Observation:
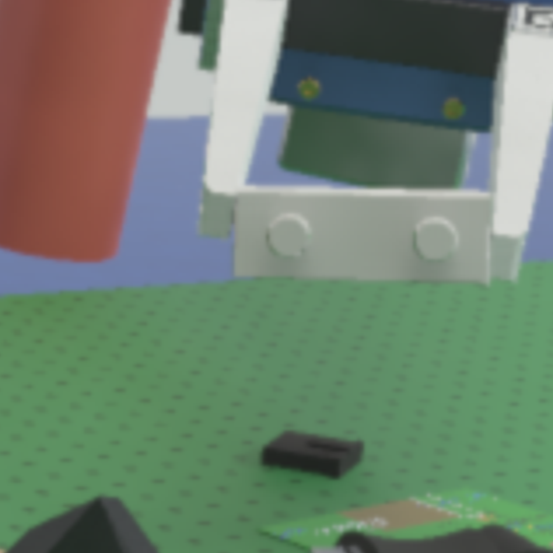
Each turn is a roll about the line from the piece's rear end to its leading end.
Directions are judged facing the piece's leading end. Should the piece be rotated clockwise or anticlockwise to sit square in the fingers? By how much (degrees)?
7 deg clockwise

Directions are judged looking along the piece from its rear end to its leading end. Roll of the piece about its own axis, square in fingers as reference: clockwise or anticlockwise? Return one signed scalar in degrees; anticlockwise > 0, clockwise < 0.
-7

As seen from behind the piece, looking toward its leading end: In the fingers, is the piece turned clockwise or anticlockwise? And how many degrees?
7 deg clockwise
